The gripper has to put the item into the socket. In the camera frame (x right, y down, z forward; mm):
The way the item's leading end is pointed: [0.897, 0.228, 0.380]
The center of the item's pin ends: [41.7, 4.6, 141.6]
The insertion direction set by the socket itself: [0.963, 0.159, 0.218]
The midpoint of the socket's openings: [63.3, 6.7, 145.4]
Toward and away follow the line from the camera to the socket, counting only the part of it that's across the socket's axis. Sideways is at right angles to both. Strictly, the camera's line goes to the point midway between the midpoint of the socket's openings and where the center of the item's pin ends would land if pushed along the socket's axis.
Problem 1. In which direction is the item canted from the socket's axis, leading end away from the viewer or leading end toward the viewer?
away

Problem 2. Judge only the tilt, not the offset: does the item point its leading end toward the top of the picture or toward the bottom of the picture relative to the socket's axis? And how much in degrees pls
down, 5°

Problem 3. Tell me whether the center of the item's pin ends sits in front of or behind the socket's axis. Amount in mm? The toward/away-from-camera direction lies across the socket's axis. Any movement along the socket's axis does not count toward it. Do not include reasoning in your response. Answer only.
behind, 1.0 mm

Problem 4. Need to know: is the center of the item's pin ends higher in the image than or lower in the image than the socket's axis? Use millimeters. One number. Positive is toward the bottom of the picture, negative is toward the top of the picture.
1.5
